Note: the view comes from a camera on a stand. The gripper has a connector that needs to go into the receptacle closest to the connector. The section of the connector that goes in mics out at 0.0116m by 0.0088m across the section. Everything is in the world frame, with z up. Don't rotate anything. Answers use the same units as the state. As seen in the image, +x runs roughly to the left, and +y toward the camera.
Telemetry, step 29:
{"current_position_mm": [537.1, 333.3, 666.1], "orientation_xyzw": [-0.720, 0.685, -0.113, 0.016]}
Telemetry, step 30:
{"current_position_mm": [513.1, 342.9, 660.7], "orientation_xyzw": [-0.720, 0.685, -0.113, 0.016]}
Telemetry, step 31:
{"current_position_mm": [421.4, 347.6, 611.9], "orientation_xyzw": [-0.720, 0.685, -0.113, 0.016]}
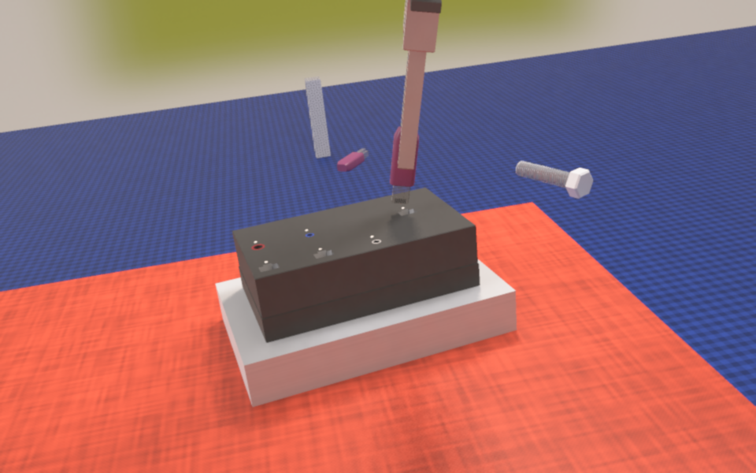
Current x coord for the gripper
421.4

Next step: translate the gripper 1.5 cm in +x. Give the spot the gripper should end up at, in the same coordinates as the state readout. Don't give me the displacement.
[436.4, 347.6, 611.9]

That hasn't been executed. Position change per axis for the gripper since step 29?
[-115.7, 14.3, -54.2]

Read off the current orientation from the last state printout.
[-0.720, 0.685, -0.113, 0.016]
